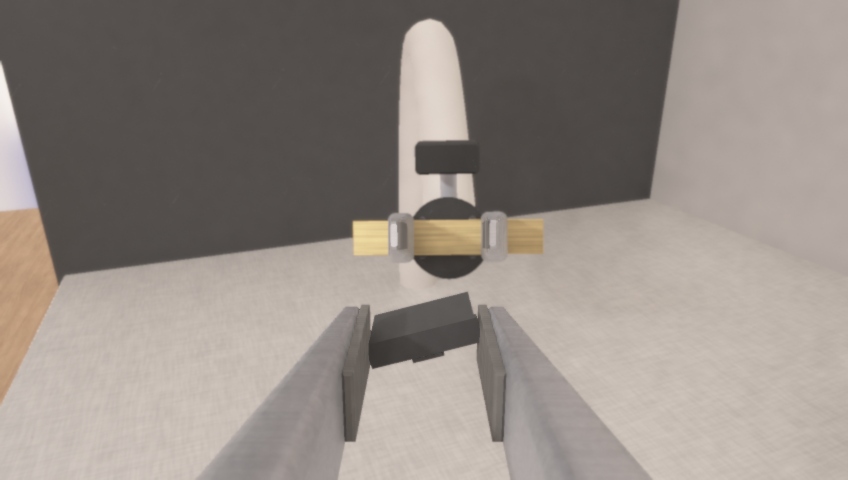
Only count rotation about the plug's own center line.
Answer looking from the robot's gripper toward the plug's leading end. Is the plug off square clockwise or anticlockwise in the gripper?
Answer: Anticlockwise
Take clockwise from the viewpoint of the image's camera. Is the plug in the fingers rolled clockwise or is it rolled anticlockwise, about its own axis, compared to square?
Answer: Anticlockwise
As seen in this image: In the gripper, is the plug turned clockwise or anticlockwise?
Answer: Anticlockwise
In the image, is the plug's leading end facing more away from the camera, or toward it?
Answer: Away
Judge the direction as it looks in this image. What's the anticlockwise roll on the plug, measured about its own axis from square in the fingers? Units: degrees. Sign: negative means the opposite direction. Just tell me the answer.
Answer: 15
